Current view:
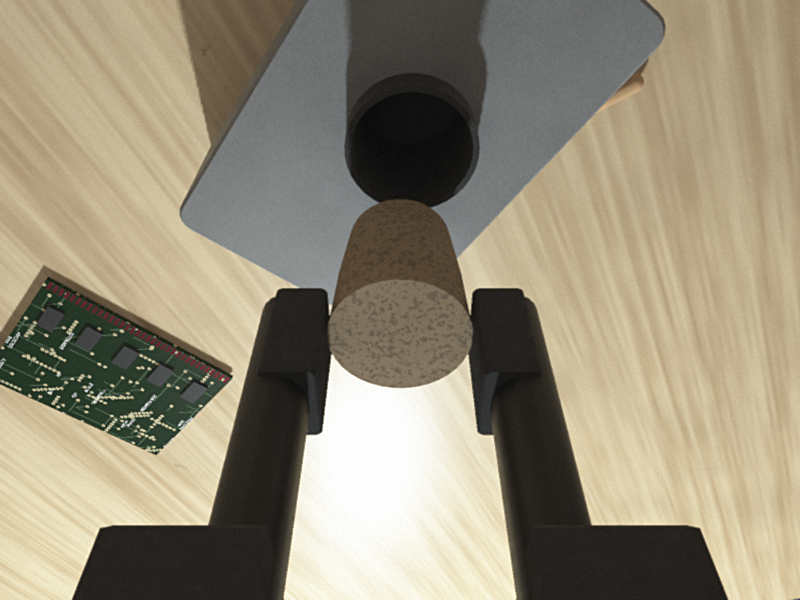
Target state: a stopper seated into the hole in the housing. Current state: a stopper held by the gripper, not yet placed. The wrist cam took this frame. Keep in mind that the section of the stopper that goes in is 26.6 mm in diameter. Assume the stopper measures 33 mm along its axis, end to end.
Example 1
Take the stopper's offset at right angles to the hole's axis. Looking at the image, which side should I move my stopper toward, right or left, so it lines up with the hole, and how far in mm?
Right, 3 mm

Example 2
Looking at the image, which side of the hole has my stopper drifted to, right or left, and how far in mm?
Left, 3 mm

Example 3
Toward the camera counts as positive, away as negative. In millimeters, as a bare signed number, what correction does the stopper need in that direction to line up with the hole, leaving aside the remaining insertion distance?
20
